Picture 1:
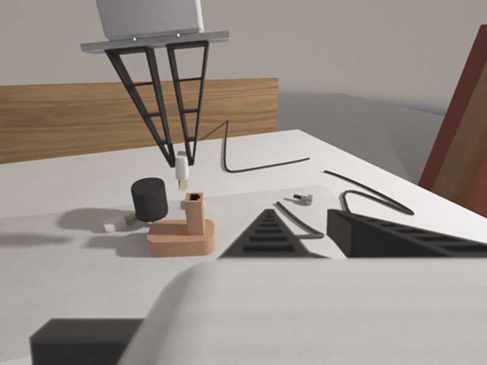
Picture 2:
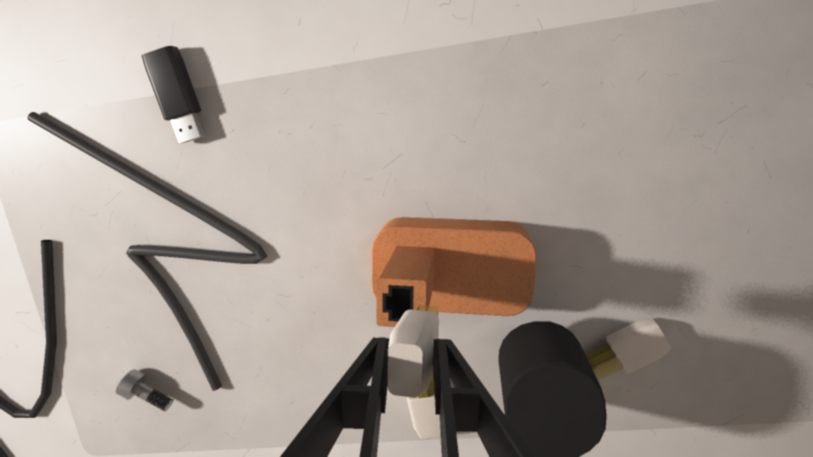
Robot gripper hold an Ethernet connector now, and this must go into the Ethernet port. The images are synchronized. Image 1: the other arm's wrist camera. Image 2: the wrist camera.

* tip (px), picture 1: (182, 187)
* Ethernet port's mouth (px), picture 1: (194, 197)
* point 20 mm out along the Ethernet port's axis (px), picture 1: (192, 180)
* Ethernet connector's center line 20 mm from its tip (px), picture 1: (182, 171)
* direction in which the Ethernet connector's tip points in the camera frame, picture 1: [-0.11, 0.84, 0.54]
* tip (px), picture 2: (428, 321)
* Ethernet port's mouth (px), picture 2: (400, 303)
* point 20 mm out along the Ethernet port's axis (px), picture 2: (392, 327)
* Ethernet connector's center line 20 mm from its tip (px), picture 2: (417, 343)
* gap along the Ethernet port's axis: 11 mm
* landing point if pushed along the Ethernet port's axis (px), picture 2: (430, 309)
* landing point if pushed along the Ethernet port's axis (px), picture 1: (183, 196)
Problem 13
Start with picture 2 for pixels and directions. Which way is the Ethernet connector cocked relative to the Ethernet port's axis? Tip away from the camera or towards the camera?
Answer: away
